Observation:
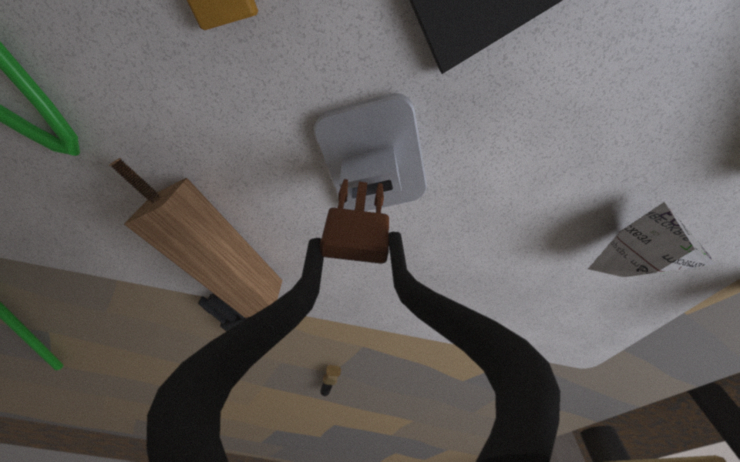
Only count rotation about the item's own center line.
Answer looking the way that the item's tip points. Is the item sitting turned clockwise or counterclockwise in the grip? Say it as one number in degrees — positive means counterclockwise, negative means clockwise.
-11

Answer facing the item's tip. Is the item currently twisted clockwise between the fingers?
no

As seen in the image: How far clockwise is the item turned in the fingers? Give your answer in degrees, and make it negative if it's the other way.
+11
